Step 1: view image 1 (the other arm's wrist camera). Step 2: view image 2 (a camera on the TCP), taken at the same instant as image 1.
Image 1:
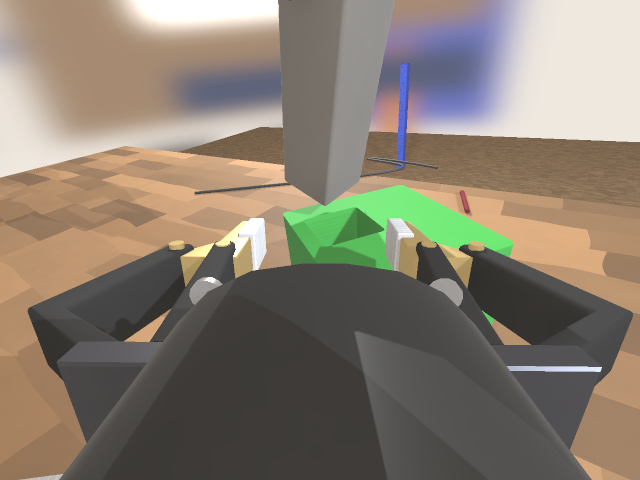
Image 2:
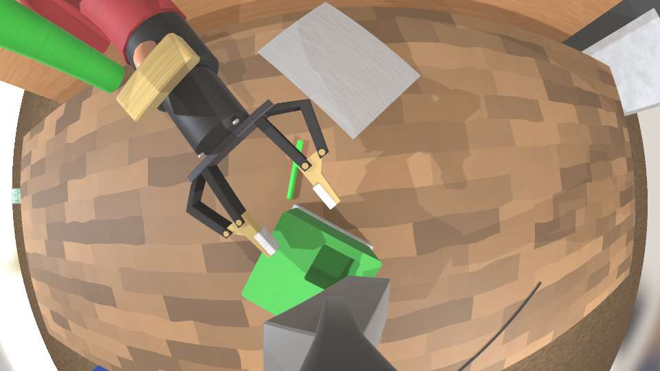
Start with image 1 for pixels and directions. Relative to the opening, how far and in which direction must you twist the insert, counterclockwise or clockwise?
Twist it 26.8° clockwise.

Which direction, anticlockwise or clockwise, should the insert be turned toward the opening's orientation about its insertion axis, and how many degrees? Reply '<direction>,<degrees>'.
clockwise,26.8

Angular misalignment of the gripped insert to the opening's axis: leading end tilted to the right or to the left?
Left

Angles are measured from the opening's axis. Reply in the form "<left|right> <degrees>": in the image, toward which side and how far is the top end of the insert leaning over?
right 8.0

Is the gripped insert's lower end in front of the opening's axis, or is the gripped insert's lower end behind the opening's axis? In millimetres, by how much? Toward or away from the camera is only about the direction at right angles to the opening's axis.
32.9 mm behind

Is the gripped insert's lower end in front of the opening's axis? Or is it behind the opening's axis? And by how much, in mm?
32.9 mm behind

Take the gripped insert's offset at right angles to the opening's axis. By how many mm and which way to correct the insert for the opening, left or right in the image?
10.4 mm right

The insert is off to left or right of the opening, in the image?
Left

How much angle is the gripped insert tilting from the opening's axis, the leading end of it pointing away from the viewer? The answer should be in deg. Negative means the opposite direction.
19.7

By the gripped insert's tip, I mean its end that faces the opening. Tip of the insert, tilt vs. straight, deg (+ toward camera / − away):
-19.7°
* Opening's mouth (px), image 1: (342, 224)
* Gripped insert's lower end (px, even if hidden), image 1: (322, 181)
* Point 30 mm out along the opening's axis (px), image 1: (339, 176)
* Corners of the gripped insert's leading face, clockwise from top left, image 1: (285, 180), (320, 159), (358, 181), (324, 206)
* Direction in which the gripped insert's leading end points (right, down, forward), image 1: [-0.06, 0.64, 0.76]
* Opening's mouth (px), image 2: (332, 271)
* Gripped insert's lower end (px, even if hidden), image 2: (367, 297)
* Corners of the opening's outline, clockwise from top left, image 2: (323, 243), (361, 263), (340, 297), (303, 278)
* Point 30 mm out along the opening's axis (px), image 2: (332, 283)
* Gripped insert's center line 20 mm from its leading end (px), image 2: (362, 303)
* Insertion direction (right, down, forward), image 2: [0.01, 0.04, 1.00]
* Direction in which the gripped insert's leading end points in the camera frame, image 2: [0.33, 0.20, 0.92]
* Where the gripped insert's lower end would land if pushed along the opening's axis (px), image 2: (364, 290)
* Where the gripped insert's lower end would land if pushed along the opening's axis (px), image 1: (324, 203)

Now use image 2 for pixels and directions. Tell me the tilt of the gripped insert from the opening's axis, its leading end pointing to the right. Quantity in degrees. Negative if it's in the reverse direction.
16.1
